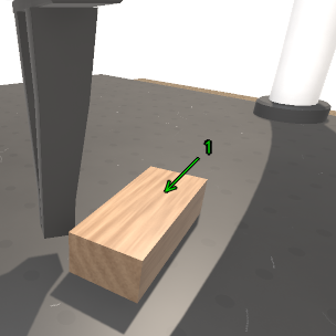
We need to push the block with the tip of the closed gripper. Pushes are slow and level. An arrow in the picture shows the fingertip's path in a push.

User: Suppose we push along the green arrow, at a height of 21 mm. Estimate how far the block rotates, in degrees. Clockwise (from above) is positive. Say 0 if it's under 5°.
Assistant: 0
